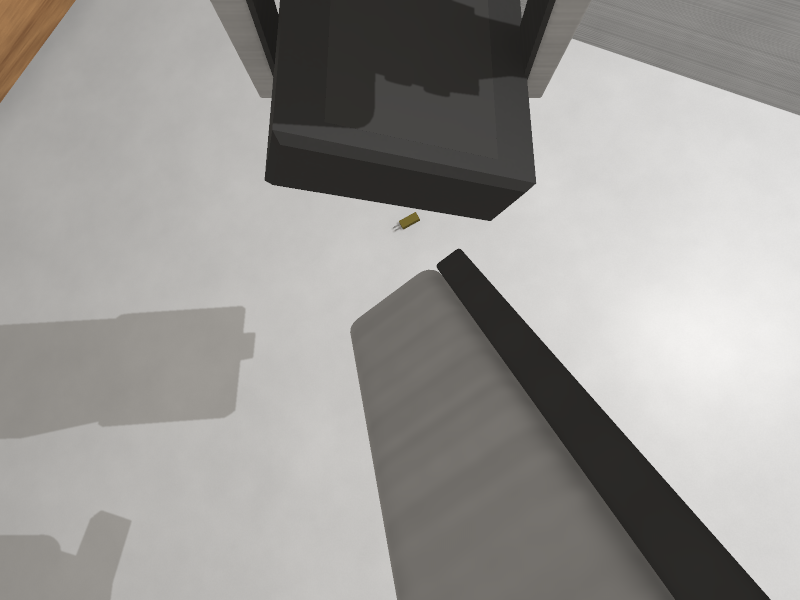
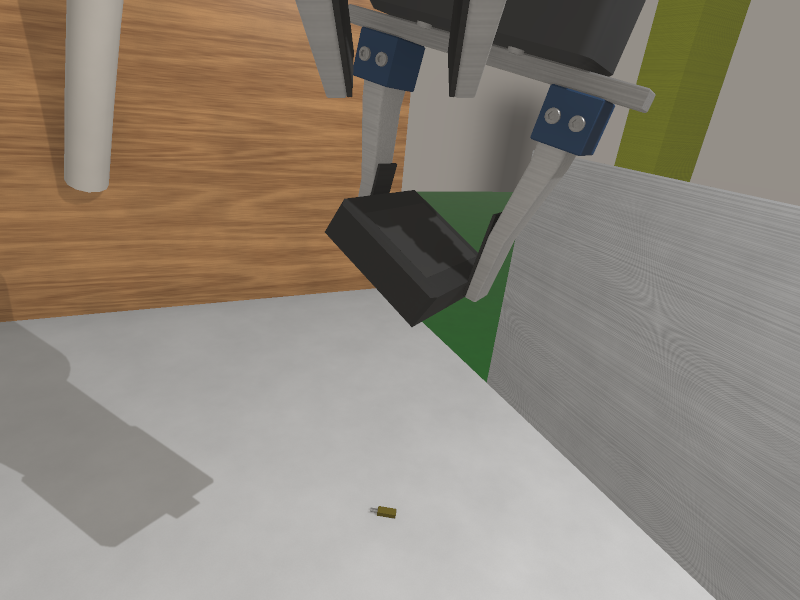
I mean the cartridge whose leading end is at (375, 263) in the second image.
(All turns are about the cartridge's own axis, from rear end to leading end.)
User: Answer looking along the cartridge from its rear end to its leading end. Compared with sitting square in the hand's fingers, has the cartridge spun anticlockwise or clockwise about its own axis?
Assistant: Anticlockwise
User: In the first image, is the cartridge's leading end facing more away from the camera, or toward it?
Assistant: Toward
